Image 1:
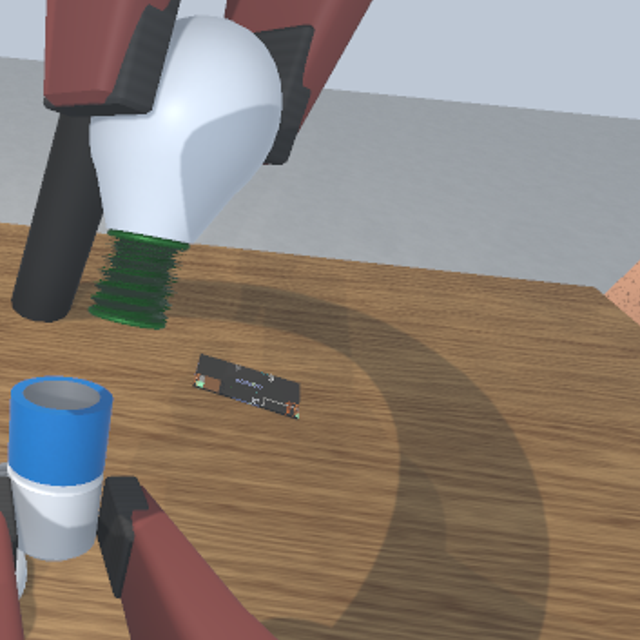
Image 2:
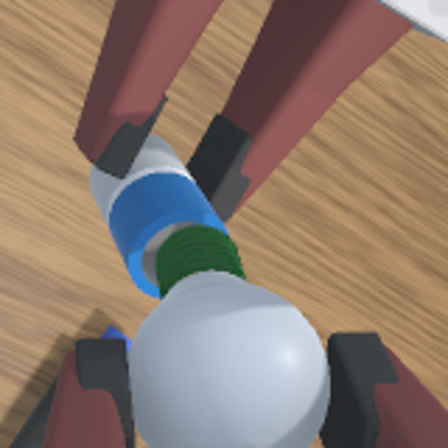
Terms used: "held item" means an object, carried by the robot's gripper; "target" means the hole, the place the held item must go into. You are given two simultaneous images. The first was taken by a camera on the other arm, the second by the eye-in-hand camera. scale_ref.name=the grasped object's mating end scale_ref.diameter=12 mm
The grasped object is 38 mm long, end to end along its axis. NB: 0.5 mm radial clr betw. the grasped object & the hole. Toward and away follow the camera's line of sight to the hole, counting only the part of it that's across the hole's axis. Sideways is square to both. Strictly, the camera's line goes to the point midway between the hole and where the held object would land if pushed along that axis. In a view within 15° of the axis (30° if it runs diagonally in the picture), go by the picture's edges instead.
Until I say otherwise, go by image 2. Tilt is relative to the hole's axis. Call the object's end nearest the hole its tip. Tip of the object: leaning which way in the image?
Right

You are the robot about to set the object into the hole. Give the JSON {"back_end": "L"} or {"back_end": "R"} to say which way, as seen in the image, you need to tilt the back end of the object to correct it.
{"back_end": "R"}

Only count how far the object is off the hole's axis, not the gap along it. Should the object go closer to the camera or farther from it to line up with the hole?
Farther

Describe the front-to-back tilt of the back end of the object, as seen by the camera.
Leaning toward the camera

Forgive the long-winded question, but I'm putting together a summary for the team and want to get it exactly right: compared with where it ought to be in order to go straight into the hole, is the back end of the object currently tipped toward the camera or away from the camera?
Toward
